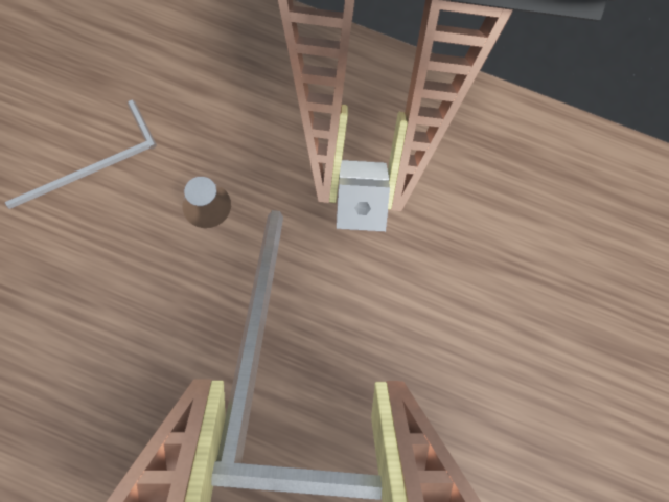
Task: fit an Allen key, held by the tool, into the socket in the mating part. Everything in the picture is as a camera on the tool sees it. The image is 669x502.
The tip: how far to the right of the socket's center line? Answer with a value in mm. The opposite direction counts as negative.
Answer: -27

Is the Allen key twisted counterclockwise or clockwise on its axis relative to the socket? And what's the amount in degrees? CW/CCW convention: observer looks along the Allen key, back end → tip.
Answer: clockwise, 4°

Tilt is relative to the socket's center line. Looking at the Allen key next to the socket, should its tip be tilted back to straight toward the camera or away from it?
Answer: Its tip should be tilted back away from the camera.

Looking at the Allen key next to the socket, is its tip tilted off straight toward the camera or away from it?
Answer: Its tip is tilted off toward the camera.
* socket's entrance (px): [362, 208]
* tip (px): [275, 215]
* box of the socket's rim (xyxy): [354, 201, 370, 215]
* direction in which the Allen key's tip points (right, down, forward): [0.03, -0.63, 0.77]
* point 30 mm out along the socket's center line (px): [364, 252]
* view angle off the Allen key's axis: 36°
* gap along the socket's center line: 12 mm
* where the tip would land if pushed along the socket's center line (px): [279, 200]
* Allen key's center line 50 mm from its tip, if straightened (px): [249, 308]
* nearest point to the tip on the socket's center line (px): [363, 224]
